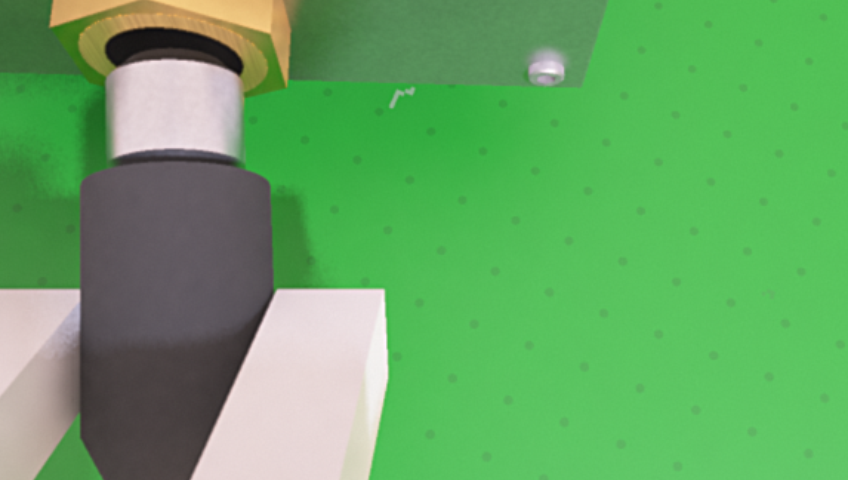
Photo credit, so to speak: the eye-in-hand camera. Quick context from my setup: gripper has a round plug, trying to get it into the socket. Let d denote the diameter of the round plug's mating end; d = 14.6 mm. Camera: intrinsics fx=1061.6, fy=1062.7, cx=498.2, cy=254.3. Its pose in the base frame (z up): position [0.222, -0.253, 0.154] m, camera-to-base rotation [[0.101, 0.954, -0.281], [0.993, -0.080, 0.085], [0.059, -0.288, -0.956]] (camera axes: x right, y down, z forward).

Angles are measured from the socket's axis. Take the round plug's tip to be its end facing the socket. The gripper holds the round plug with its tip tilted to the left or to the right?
The tip is tilted to the left.

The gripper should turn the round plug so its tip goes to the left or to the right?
So the tip goes to the right.

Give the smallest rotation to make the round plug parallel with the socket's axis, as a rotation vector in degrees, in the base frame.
[-1, -6, -5]

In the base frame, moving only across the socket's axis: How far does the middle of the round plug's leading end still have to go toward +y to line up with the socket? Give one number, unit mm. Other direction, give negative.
0

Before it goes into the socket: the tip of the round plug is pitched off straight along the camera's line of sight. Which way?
Toward the lens

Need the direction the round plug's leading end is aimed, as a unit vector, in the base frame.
[-0.99, 0.02, 0.10]

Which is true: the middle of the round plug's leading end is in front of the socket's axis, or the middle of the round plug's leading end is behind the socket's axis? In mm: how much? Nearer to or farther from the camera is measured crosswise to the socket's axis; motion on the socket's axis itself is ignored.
0 mm

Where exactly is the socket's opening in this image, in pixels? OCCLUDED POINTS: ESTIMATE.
[175, 59]

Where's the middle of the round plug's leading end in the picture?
[175, 66]

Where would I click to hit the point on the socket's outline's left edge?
[104, 49]

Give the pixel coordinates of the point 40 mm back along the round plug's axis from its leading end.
[182, 427]

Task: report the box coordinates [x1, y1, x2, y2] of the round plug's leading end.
[127, 48, 222, 82]

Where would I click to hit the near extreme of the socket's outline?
[178, 28]

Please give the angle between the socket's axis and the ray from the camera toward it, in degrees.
64.0°

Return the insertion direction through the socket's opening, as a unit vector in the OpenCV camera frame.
[0.00, -0.96, 0.29]

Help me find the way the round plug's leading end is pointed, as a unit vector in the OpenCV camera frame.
[-0.07, -0.98, 0.19]

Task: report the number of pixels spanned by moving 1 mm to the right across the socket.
9.4

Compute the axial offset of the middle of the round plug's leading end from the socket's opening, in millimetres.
1 mm

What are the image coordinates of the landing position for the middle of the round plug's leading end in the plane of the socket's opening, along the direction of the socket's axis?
[176, 59]

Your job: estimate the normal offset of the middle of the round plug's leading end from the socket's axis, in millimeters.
0 mm
